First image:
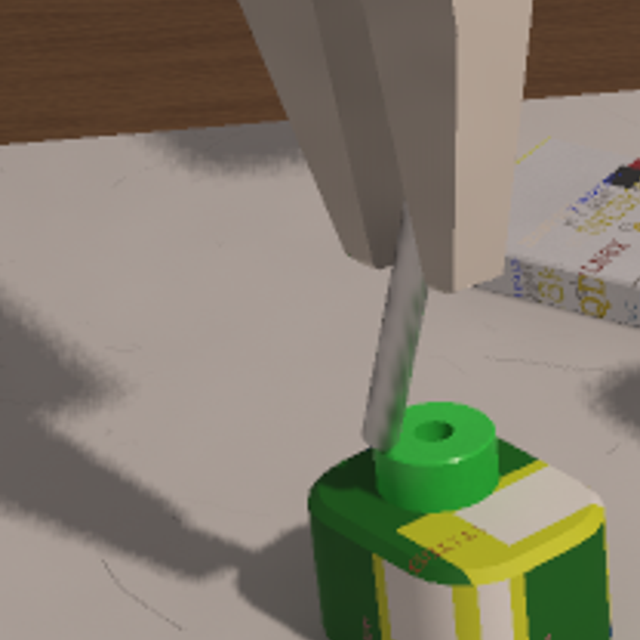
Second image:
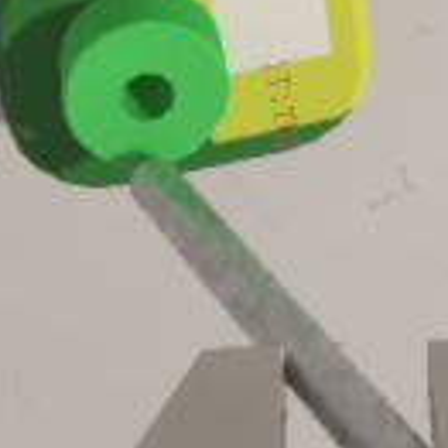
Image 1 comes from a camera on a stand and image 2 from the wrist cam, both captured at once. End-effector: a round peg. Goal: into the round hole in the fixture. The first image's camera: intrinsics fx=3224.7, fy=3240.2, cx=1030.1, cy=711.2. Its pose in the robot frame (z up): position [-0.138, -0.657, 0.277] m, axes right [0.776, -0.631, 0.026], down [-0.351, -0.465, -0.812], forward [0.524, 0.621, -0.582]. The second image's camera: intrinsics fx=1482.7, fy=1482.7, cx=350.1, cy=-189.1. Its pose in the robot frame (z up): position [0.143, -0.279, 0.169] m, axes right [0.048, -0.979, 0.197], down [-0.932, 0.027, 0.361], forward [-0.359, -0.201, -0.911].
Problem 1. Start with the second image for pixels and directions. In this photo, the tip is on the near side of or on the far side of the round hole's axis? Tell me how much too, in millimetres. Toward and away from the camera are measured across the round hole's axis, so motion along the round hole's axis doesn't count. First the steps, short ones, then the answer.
The second image: tip at [150, 178], round hole at [147, 97]
The first image: tip at [380, 437], round hole at [433, 431]
Let g be the gap along the axis, d the offset away from the second image's camera, and s the offset to the right in the second image
s ≈ -0.8 mm
In the second image it looks 8.6 mm out along the axis: 0.53 g + 0.85 d = 8.6
In the first image it looks -0.3 mm out along the axis: 0.86 g - 0.28 d - 0.42 s = -0.3
Solving: g = 2.1 mm, d = 8.8 mm
Answer: 8.8 mm to the far side
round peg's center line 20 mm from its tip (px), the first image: [398, 341]
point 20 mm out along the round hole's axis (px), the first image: [422, 310]
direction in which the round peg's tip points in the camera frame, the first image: [-0.28, 0.61, 0.74]
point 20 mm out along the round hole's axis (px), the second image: [163, 211]
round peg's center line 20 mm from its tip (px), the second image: [237, 279]
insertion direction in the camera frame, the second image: [-0.20, -0.36, 0.91]
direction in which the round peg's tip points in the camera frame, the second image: [-0.53, -0.29, 0.80]
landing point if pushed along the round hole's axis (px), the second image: [149, 167]
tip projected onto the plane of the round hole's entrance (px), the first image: [381, 450]
